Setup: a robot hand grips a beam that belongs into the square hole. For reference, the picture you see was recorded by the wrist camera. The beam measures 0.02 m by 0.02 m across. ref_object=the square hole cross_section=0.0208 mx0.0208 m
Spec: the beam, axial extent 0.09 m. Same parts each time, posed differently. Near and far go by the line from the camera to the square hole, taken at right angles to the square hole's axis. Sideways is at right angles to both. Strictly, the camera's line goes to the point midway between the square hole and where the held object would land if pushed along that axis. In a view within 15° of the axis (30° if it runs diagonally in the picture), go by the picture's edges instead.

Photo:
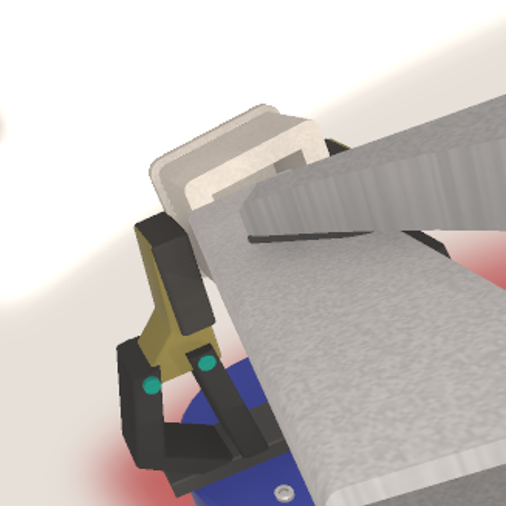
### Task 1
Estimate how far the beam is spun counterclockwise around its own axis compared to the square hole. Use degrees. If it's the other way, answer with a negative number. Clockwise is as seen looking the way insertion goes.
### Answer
-1
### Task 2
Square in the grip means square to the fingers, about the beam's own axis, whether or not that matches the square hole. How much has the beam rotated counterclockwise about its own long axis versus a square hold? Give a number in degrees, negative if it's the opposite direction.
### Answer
0
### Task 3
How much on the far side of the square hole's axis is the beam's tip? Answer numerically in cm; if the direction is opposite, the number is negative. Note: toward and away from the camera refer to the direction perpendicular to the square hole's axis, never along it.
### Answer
-1.24
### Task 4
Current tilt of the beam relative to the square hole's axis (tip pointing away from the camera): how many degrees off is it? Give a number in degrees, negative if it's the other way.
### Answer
11
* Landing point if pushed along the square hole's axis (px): (211, 210)

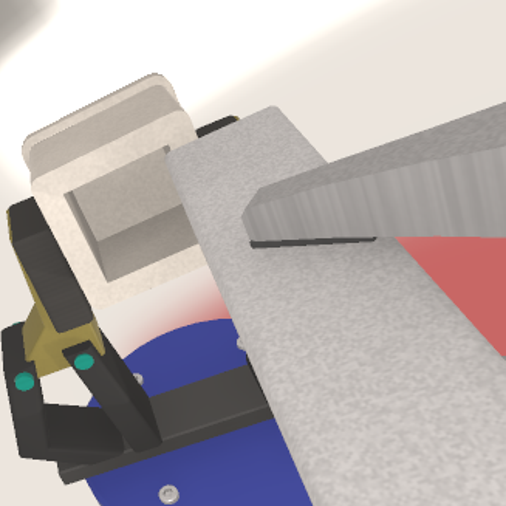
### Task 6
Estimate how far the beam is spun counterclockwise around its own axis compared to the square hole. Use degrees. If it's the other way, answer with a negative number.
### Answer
0
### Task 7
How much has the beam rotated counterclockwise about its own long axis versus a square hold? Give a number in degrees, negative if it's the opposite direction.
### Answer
0
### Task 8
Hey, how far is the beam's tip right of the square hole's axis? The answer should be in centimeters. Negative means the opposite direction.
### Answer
1.84
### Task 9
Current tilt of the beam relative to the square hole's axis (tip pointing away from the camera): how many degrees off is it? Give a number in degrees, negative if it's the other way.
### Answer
-6
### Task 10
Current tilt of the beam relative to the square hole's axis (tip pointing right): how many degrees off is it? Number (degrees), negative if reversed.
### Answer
3
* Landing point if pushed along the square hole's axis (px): (228, 168)

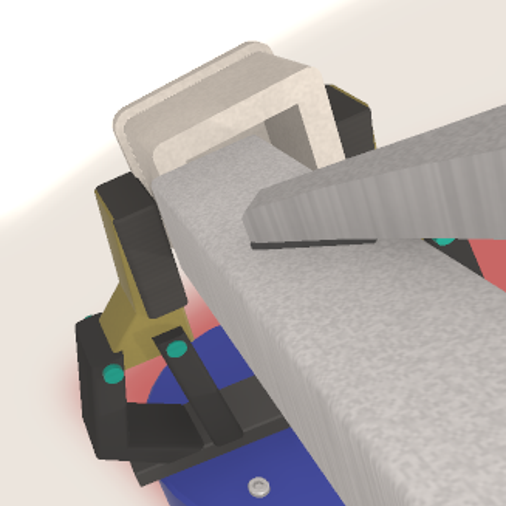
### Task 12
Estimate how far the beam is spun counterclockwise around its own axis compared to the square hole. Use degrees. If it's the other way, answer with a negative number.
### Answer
-3
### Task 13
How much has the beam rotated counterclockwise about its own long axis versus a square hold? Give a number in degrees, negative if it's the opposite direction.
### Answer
-3
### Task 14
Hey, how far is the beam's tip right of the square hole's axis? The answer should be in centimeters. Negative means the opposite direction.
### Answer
-0.72
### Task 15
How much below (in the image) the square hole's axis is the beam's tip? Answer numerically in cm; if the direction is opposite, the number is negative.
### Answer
0.37
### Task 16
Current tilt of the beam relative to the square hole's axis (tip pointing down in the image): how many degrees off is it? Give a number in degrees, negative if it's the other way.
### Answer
0
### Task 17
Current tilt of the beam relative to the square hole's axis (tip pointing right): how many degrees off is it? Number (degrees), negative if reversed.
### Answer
1
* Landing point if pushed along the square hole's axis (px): (217, 204)

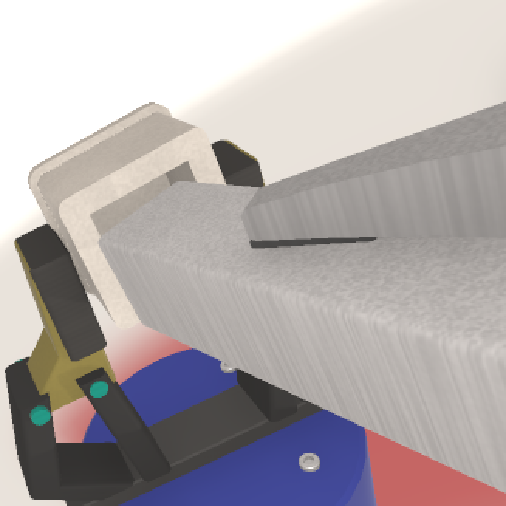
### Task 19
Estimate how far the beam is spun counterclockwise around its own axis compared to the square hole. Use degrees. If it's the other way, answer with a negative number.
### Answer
2
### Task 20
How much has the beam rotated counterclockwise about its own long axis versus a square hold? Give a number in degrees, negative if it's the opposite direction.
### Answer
1
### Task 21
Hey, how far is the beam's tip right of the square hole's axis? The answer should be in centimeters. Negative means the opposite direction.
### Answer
-0.22
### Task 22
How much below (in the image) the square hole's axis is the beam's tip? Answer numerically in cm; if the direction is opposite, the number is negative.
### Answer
0.12
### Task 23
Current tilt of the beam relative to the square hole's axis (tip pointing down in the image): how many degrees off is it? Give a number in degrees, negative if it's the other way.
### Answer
9
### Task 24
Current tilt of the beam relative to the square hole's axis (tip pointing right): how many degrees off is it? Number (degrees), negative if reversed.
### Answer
-11
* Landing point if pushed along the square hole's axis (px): (147, 239)

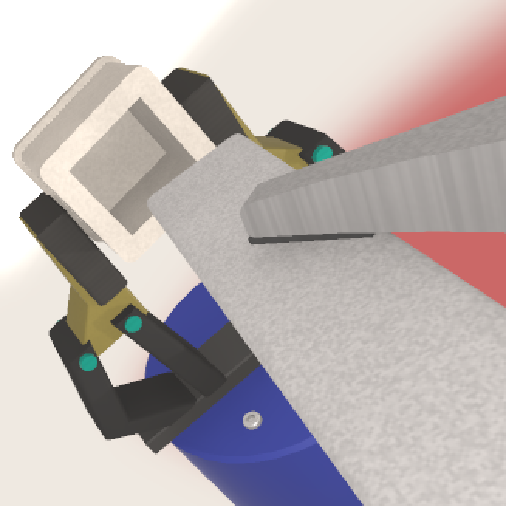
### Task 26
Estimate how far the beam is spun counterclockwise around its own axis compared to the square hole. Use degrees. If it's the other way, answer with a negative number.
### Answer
-6
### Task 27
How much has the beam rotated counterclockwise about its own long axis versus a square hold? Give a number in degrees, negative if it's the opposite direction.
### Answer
12
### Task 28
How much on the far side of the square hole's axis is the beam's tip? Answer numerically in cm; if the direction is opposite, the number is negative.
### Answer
0.71
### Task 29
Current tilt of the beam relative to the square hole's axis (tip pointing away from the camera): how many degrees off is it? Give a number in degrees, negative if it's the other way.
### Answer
2
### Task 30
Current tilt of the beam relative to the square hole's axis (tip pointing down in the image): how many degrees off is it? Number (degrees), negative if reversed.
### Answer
-8
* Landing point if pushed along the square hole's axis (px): (164, 180)

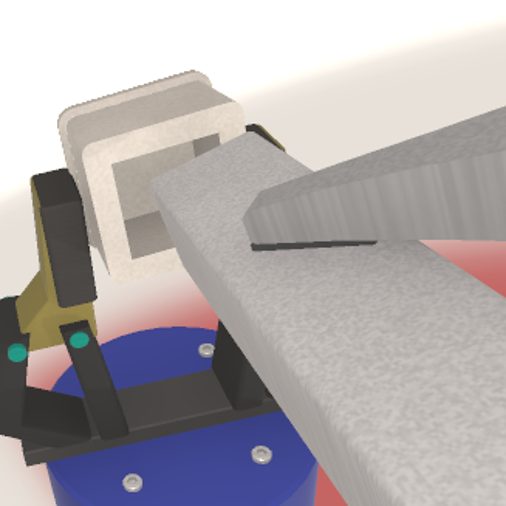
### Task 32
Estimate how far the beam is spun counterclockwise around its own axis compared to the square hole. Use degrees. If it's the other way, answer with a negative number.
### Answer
11
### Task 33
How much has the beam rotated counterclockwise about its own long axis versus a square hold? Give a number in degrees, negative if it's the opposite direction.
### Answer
0
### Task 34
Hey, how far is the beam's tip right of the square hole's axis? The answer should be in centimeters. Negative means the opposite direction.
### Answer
0.46
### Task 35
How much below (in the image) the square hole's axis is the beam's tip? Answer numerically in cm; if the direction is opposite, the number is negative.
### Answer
-0.30
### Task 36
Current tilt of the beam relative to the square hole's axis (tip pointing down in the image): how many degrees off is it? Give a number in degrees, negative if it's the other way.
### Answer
0
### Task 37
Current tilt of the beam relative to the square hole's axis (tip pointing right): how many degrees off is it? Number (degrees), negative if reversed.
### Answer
0
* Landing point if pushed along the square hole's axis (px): (198, 183)

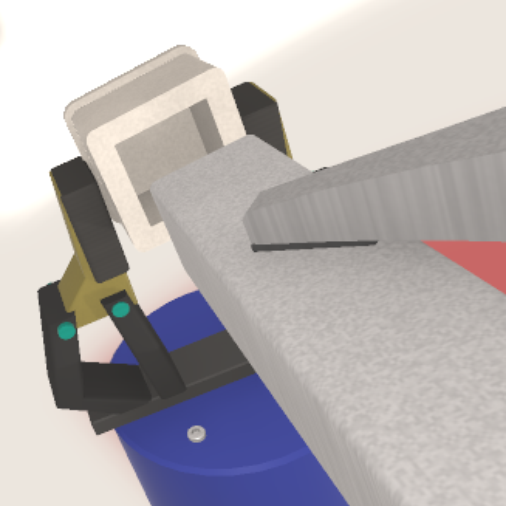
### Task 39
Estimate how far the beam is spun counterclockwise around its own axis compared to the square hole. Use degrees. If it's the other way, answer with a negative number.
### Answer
0
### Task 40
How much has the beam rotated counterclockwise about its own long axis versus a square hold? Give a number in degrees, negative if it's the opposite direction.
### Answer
0
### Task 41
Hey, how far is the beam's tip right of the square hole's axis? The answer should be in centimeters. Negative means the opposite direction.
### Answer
0.00
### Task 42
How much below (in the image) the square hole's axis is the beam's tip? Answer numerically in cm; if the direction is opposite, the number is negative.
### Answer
0.00
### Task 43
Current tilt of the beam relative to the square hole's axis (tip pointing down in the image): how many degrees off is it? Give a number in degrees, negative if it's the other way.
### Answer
0
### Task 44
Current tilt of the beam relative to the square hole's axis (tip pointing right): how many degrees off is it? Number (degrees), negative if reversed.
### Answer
0
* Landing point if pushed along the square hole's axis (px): (177, 165)

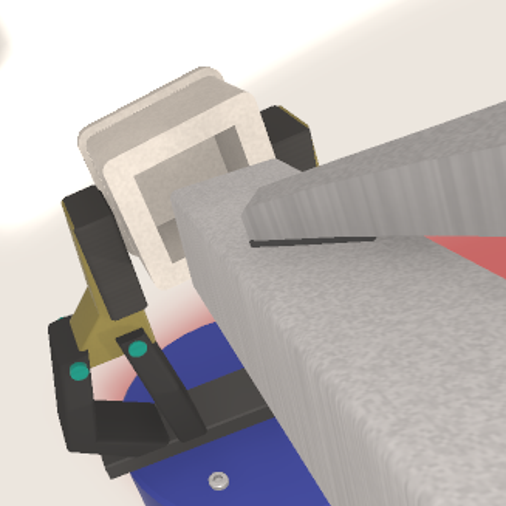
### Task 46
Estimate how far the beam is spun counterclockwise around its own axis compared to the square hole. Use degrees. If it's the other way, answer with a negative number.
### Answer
-8
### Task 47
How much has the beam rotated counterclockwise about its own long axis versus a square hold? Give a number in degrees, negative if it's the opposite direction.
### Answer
-8
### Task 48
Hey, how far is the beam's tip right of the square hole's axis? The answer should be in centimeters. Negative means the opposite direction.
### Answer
0.26
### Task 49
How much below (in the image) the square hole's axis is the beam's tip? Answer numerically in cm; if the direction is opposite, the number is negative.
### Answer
0.17
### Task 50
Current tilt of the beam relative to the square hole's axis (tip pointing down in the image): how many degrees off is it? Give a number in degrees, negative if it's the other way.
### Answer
5
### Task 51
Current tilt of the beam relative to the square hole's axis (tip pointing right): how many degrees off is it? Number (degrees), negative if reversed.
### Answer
5
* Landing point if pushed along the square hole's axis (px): (214, 205)
